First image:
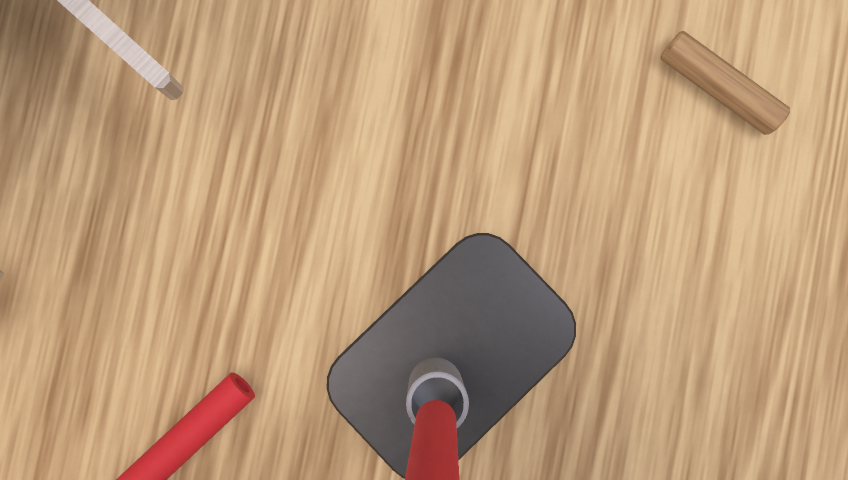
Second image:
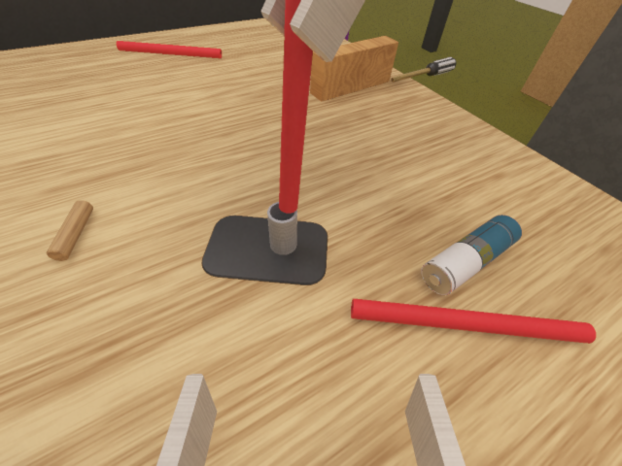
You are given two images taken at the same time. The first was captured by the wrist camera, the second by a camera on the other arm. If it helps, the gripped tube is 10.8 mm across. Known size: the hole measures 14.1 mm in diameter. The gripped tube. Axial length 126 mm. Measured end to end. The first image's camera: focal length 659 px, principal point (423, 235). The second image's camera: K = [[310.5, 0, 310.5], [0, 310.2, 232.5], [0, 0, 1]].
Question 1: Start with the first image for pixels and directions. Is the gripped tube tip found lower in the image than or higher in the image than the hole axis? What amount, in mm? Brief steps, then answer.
Leading end at (435, 420), hole at (437, 403)
Gap along the axis ≈ 2.0 mm
Pushed straight in, it lands at (435, 418)
Its miss has a component of 14.8 px toward the bottom of the picture
Scale that way ≈ 3.77 px/mm
Offset = 14.8 / 3.77 = 3.9 mm
So: 3.9 mm lower
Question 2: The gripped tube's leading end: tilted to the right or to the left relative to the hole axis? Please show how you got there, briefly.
Leading end at (435, 420)
30 mm back along its center line: (433, 456)
If it were straight, that would be at (438, 451)
The difference has a component of 4.8 px to the left
At about 4.54 px/mm, that's 4.8 / 4.54 = 1.1 mm
Its tail end leans asin(1.1 / 30) = 2° that way, so its leading end points to the right
So: Right
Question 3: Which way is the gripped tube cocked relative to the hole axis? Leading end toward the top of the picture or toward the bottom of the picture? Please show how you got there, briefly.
Leading end at (435, 420)
30 mm back along its center line: (433, 456)
If it were straight, that would be at (438, 451)
The difference has a component of 5.5 px toward the bottom of the picture
At about 4.62 px/mm, that's 5.5 / 4.62 = 1.2 mm
Its tail end leans asin(1.2 / 30) = 2° that way, so its leading end points toward the top of the picture
So: Up
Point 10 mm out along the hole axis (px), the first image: (438, 411)
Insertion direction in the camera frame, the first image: [0.00, 0.05, 1.00]
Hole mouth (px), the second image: (282, 211)
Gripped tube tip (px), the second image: (288, 206)
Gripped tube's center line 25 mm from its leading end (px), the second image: (290, 171)
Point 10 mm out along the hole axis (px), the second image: (282, 198)
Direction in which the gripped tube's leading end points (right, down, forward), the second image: [-0.10, 0.64, 0.76]
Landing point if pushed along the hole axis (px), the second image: (288, 208)
